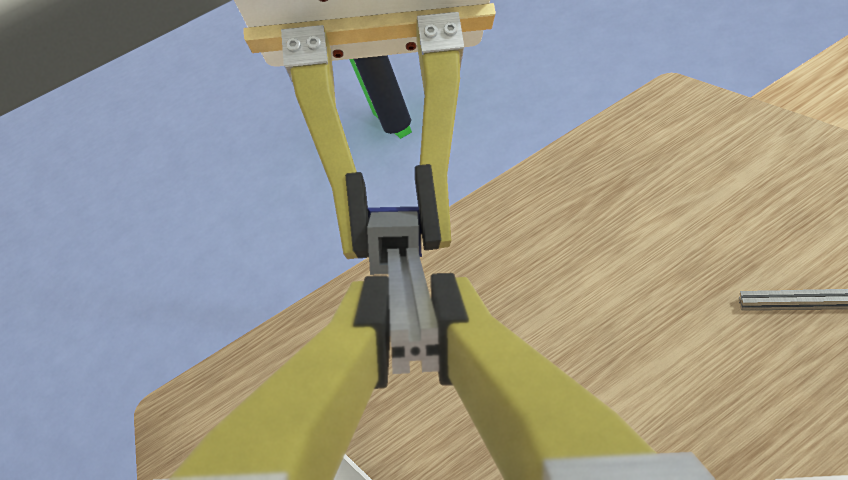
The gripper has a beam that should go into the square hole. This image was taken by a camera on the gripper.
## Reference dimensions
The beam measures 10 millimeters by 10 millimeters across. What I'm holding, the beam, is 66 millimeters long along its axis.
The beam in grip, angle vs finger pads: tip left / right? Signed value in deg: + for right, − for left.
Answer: -2
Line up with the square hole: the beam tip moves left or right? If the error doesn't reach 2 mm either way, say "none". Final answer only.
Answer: left
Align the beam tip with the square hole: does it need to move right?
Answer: no
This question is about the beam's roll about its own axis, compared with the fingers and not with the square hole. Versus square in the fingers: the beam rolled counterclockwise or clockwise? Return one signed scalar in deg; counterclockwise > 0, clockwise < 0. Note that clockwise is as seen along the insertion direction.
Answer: 0
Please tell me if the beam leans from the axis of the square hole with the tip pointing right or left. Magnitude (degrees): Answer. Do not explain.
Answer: left, 2°
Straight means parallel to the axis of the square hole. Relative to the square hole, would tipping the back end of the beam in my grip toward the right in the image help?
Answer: No
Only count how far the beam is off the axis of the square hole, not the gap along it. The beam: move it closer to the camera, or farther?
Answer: Closer
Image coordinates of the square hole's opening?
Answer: (393, 250)
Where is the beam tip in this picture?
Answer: (403, 262)
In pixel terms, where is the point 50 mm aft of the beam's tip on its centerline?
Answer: (411, 320)
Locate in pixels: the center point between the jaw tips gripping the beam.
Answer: (410, 301)
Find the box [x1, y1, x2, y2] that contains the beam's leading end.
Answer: [387, 247, 418, 277]
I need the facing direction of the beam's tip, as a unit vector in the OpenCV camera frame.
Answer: [-0.08, -0.24, 0.97]
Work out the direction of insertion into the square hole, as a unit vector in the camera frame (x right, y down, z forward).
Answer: [-0.03, -0.30, 0.95]
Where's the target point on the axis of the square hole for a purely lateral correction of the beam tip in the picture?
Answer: (393, 259)
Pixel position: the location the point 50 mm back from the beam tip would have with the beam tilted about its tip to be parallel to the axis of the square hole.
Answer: (401, 333)
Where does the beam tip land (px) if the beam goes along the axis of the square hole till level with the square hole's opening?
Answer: (403, 254)
